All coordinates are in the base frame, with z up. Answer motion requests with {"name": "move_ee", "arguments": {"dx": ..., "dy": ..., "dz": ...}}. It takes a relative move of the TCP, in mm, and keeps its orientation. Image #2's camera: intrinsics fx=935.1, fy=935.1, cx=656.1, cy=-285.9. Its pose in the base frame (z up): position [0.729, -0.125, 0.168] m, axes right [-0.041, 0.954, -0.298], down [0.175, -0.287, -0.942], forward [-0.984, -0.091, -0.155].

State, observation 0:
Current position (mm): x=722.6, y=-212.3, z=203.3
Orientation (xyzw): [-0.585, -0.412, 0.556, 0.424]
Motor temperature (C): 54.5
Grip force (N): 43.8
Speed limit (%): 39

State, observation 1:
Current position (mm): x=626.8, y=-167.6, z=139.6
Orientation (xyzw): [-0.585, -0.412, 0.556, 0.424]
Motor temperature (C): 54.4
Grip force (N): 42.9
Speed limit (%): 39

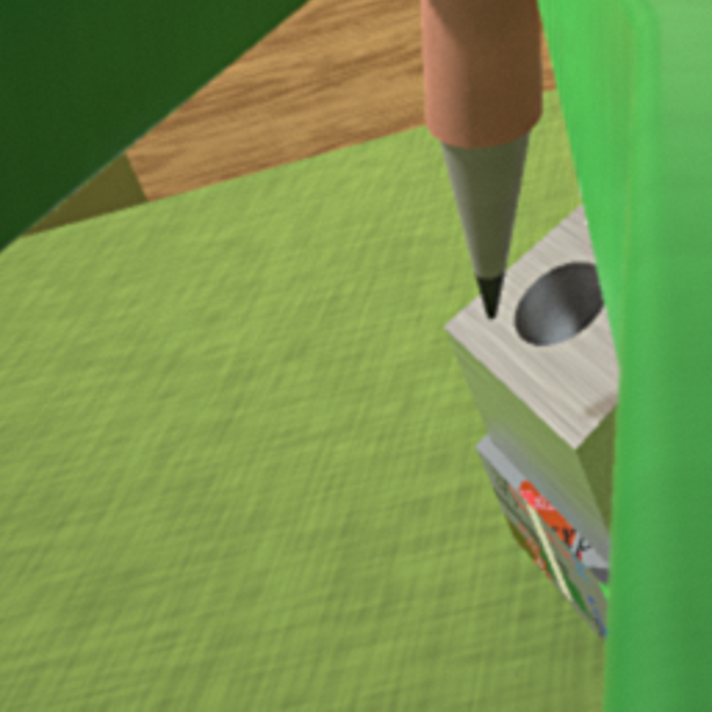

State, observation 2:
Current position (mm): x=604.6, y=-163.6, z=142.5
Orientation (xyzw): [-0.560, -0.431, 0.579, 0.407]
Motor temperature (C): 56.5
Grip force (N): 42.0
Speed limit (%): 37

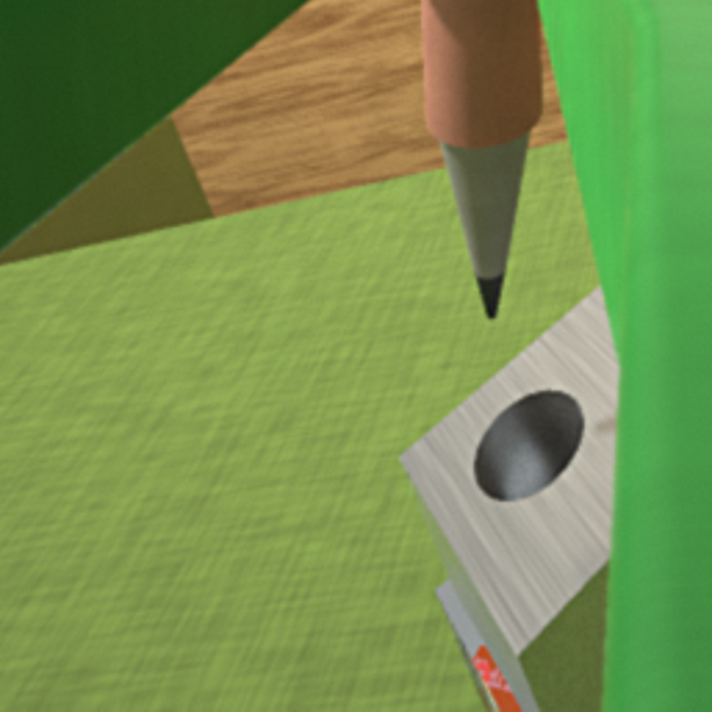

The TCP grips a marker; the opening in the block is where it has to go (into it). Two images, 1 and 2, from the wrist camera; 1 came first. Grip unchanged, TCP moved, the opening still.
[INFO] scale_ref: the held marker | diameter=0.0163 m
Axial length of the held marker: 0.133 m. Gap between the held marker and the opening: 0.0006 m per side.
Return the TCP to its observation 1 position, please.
{"name": "move_ee", "arguments": {"dx": 22.2, "dy": -4.0, "dz": -2.9}}

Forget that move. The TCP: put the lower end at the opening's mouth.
{"name": "move_ee", "arguments": {"dx": -0.5, "dy": -2.0, "dz": -22.9}}

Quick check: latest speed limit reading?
37%

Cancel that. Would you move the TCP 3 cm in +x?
{"name": "move_ee", "arguments": {"dx": 30.0, "dy": 0.0, "dz": 0.0}}
